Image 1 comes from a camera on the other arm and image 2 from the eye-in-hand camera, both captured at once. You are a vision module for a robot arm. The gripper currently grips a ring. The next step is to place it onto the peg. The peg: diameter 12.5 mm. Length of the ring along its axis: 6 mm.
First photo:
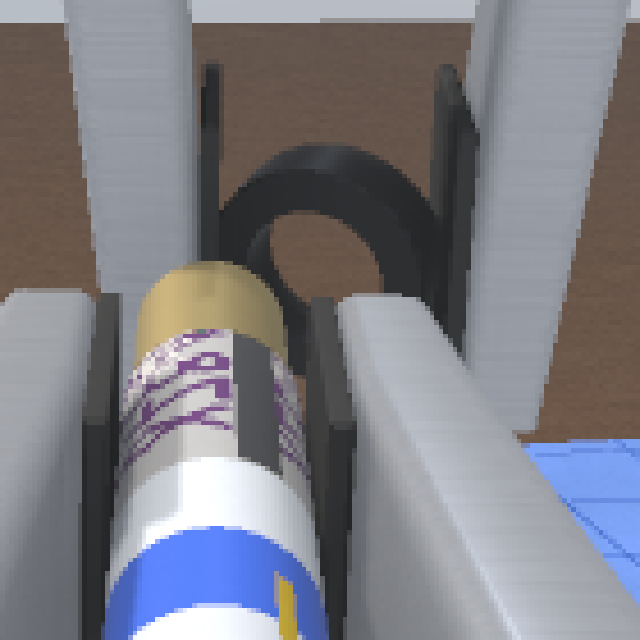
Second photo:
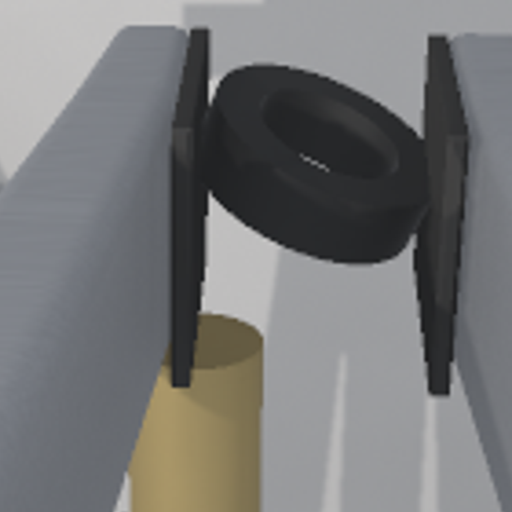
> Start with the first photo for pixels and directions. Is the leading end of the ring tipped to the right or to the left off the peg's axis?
Left

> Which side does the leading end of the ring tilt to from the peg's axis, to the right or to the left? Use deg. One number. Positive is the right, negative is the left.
-23

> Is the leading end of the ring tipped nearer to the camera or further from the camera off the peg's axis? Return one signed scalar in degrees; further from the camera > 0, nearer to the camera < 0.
+8

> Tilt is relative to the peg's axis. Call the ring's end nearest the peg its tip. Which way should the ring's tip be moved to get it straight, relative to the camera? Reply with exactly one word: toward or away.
toward

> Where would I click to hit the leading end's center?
[313, 279]

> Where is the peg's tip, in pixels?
[210, 332]

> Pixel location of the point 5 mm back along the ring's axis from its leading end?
[331, 256]

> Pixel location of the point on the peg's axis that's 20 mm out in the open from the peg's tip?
[209, 264]

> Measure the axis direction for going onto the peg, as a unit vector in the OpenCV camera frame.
[-0.02, 0.42, -0.91]

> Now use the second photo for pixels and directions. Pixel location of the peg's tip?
[194, 340]

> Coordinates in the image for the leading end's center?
[300, 192]

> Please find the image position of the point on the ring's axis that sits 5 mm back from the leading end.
[323, 146]

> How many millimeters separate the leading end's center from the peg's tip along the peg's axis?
15 mm

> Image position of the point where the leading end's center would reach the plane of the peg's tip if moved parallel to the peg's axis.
[297, 344]

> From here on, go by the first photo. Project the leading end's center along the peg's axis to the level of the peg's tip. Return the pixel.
[321, 330]

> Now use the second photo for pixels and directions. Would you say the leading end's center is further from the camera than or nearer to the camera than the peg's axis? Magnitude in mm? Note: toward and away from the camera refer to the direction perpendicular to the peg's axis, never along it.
Nearer, 1 mm

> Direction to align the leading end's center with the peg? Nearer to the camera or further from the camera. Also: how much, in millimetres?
Further, 1 mm
